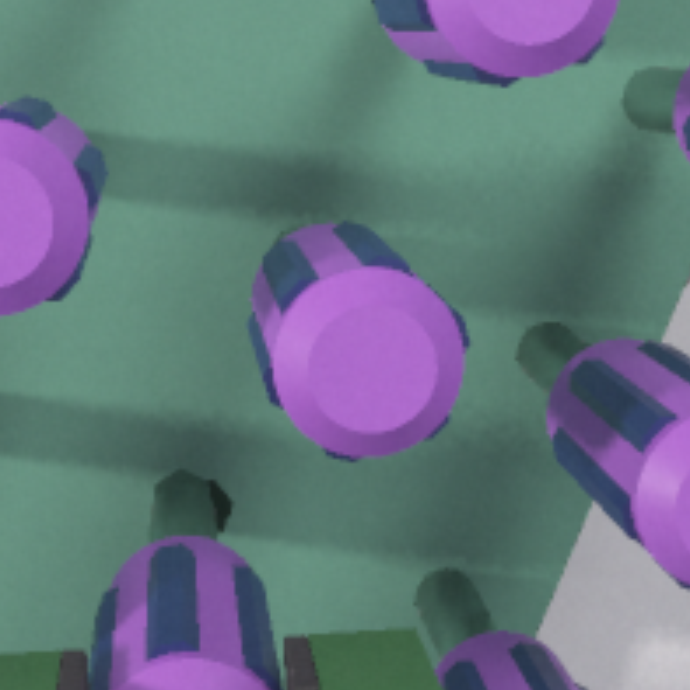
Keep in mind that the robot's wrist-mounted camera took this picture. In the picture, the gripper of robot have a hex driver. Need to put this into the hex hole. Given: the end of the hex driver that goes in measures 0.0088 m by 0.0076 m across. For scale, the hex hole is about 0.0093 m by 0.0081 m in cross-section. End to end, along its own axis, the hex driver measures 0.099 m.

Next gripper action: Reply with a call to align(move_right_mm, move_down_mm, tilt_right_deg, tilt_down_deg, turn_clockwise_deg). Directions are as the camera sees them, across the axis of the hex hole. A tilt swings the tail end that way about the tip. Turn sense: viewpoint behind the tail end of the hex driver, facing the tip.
align(2.7, 1.7, 0, 0, 24)
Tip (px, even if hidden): [182, 497]
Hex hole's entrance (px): [201, 509]
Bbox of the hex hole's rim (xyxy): [170, 479, 232, 538]

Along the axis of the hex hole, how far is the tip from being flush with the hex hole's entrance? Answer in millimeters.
Hard to tell when looking along the axis: probably 0 to 11 mm. A side view would settle it.
